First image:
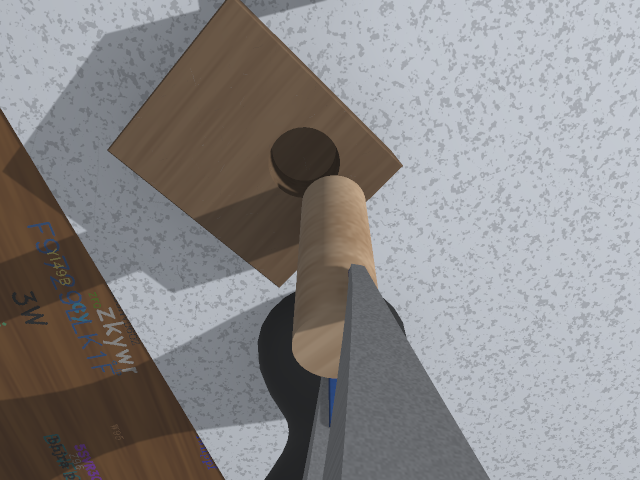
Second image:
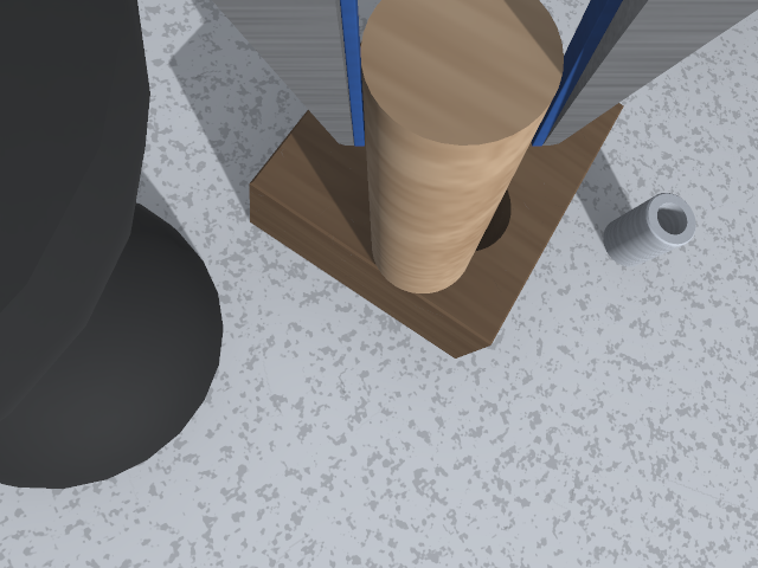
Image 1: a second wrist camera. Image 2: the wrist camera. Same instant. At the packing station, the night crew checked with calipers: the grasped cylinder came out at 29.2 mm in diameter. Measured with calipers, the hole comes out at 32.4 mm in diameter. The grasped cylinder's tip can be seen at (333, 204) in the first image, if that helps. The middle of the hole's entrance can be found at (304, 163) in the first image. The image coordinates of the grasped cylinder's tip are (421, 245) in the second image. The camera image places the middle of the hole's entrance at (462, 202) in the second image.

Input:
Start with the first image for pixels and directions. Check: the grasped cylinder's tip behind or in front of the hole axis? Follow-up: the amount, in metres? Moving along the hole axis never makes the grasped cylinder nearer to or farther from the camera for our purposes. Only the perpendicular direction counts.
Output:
0.0191 m behind
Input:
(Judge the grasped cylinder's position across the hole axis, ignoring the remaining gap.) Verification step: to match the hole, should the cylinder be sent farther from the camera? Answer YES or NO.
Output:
NO
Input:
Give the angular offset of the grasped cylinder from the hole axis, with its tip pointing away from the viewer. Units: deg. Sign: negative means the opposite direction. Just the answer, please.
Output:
-12
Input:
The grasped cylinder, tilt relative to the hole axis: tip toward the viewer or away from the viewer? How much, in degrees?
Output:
12° toward
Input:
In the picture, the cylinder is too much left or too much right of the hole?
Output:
Too much right
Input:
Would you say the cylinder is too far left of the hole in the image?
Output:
No
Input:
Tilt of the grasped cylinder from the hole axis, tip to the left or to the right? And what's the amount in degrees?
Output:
3° right
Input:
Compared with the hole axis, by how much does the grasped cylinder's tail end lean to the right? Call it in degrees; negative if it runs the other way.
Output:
-3
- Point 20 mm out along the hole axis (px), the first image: (304, 174)
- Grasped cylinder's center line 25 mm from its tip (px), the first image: (334, 234)
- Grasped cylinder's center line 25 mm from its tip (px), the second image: (428, 214)
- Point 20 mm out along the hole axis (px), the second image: (486, 174)
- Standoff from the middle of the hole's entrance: 0.0048 m
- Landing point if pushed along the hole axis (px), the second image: (417, 250)
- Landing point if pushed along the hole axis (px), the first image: (333, 201)
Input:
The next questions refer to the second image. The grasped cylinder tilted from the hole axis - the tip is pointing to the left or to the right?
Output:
Right
